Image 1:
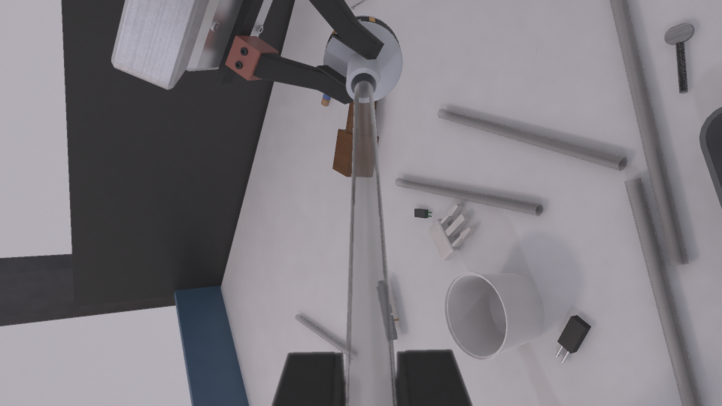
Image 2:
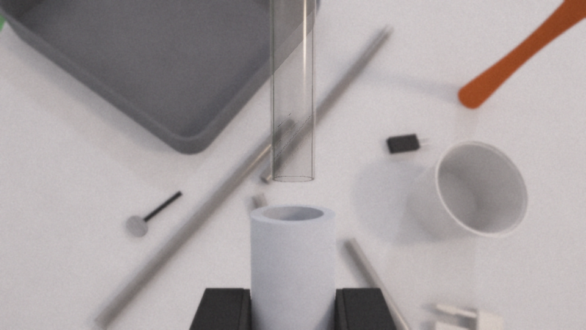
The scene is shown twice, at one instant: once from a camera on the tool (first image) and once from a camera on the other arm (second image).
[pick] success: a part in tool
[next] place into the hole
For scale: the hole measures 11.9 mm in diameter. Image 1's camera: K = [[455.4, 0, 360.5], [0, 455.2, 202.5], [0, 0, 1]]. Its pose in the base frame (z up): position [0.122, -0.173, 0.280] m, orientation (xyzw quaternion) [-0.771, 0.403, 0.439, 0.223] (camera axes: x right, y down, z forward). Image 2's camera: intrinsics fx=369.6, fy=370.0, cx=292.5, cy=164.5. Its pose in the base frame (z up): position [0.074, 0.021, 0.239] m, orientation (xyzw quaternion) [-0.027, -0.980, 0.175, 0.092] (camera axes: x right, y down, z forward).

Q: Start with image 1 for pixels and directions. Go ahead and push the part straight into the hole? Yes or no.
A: Yes. It's lined up and straight, so slide it straight in.
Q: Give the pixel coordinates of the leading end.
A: (363, 90)
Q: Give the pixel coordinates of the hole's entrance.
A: (363, 85)
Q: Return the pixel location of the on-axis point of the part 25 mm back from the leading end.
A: (364, 109)
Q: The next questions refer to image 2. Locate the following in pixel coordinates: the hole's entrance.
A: (292, 213)
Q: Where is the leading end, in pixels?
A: (292, 178)
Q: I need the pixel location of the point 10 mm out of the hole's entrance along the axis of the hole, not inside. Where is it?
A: (292, 161)
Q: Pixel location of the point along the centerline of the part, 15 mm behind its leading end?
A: (292, 99)
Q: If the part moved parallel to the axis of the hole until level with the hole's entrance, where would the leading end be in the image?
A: (292, 213)
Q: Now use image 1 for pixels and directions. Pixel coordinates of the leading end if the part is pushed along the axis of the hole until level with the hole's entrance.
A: (363, 85)
